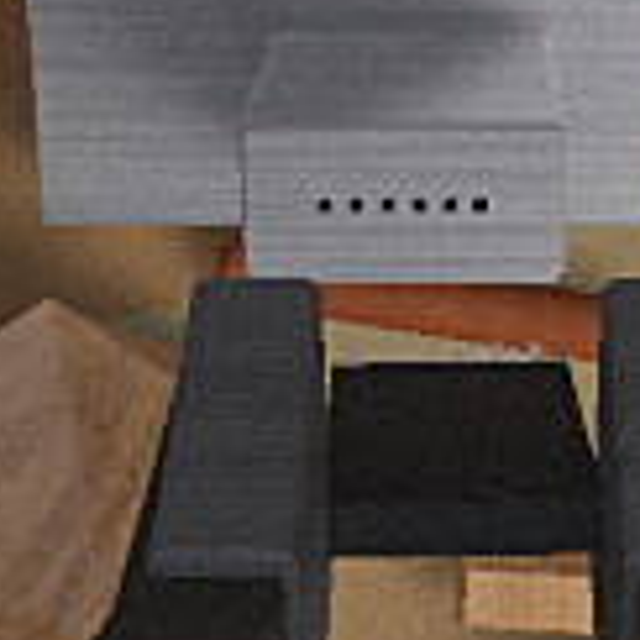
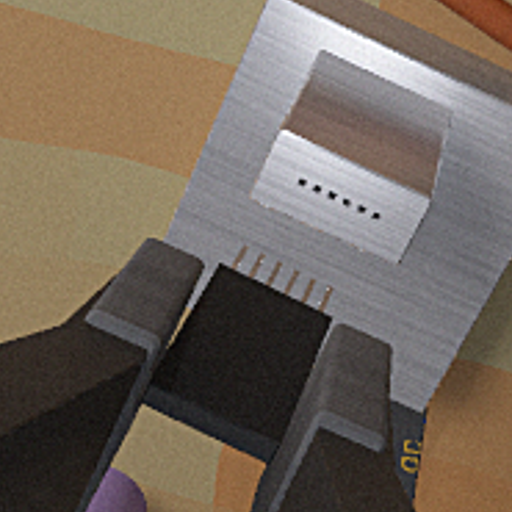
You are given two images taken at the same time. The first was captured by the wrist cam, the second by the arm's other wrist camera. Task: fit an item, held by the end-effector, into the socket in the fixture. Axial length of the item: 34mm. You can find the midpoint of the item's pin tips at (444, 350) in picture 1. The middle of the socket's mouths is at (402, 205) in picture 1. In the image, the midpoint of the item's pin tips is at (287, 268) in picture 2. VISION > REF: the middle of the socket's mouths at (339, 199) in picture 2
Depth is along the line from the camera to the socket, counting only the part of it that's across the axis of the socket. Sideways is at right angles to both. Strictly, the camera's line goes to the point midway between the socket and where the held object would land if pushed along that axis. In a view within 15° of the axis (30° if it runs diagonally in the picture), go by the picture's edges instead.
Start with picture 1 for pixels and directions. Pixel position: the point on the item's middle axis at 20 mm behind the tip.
(456, 448)
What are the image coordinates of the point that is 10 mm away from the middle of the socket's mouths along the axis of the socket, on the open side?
(399, 241)
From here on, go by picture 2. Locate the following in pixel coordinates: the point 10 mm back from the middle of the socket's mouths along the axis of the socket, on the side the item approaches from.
(327, 230)
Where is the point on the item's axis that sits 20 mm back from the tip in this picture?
(244, 354)
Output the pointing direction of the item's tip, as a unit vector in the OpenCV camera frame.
[0.17, -0.40, 0.90]
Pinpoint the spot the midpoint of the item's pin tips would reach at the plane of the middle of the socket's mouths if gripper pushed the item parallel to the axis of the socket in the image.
(324, 176)
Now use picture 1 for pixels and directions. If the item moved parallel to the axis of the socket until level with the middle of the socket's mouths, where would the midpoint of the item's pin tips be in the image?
(446, 235)
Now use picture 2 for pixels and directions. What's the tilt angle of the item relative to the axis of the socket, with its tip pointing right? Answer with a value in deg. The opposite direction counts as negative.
3
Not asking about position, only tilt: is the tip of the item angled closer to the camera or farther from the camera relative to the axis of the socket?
closer
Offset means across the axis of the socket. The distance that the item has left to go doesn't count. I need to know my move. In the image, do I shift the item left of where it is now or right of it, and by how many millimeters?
Right of it, 3.4 mm
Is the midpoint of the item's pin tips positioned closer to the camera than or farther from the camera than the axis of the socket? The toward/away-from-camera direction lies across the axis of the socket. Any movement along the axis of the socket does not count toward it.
closer
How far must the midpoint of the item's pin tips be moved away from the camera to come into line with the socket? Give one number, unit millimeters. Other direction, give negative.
2.9
